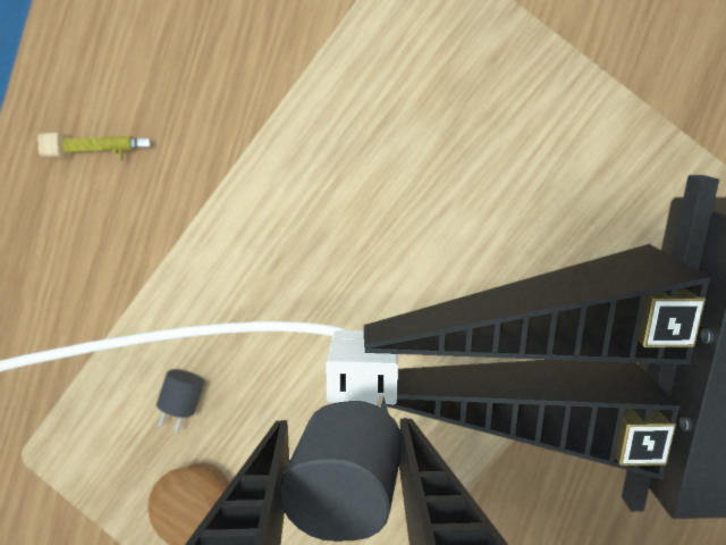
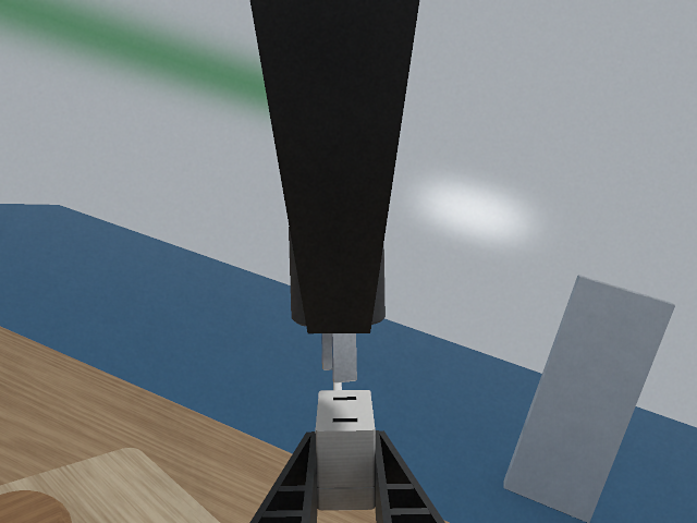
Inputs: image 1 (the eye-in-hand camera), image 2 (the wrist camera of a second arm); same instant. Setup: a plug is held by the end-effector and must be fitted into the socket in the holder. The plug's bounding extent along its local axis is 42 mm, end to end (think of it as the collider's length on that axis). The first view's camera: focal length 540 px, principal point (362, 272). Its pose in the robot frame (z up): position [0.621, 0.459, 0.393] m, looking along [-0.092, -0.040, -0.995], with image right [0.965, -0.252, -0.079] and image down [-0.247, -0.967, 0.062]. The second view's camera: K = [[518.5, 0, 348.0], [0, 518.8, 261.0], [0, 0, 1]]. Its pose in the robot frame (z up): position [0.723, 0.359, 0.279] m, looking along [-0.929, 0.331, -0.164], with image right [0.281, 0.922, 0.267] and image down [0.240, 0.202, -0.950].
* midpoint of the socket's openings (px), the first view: (361, 383)
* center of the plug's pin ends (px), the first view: (364, 406)
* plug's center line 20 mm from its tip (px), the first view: (351, 446)
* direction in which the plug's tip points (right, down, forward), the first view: [0.19, -0.34, 0.92]
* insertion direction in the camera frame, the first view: [0.05, -0.34, 0.94]
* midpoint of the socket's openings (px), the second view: (344, 408)
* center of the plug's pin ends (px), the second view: (338, 375)
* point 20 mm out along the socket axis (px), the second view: (344, 342)
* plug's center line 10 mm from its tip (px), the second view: (338, 339)
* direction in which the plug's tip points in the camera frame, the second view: [0.02, 1.00, 0.07]
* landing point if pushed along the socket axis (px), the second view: (339, 411)
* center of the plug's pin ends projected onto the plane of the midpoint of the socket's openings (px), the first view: (366, 387)
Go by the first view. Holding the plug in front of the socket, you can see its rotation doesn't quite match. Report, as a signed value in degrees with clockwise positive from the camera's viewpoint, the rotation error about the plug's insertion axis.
-15.0 degrees
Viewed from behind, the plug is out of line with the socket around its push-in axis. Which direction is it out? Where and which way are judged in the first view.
Counterclockwise
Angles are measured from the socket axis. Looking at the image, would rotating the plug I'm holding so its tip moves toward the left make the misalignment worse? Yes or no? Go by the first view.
No
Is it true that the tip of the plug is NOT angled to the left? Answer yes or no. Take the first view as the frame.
yes
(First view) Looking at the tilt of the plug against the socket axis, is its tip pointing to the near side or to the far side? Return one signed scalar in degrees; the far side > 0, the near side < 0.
-1.2
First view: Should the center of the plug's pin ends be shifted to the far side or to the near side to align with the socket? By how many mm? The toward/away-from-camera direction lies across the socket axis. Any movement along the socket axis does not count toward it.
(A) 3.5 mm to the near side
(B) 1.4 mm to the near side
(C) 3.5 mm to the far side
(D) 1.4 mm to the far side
B
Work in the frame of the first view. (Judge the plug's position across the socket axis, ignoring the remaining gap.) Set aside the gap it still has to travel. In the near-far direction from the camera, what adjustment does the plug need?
Move it nearer the camera.
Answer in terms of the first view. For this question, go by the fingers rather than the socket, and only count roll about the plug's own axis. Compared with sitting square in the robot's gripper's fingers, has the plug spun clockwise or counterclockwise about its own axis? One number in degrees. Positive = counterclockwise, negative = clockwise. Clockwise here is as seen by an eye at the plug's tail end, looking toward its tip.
15.1
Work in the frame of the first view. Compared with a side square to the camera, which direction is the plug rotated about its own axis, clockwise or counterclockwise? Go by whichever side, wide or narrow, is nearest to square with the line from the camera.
counterclockwise
